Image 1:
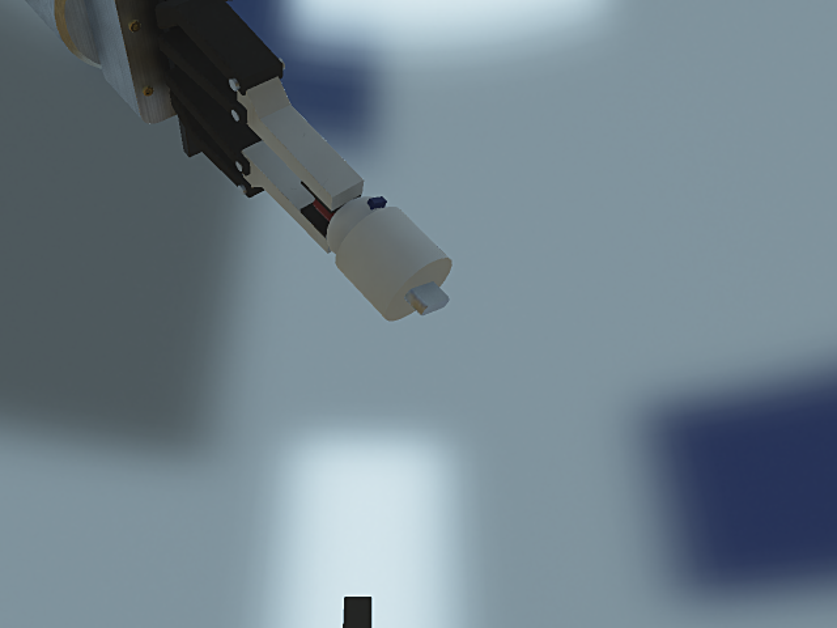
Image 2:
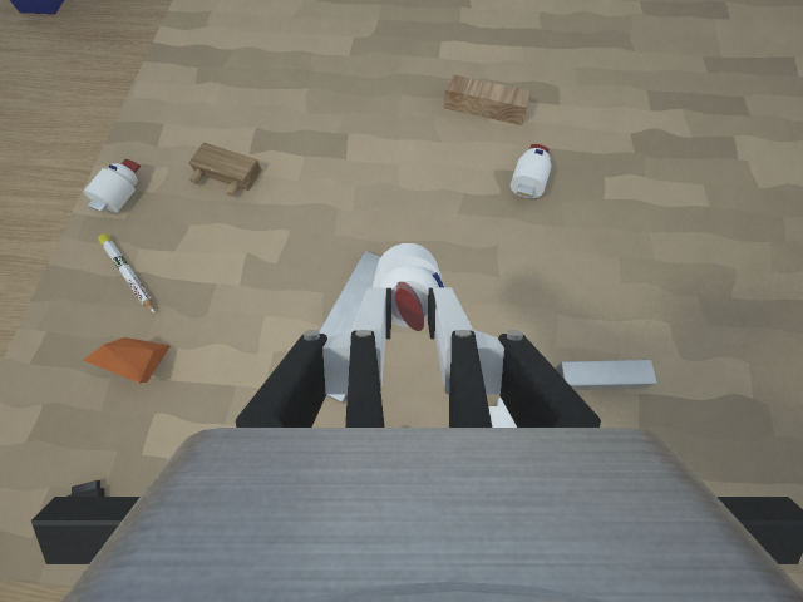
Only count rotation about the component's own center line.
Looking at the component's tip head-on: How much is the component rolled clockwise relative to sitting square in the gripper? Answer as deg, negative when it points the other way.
27
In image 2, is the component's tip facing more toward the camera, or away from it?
Away
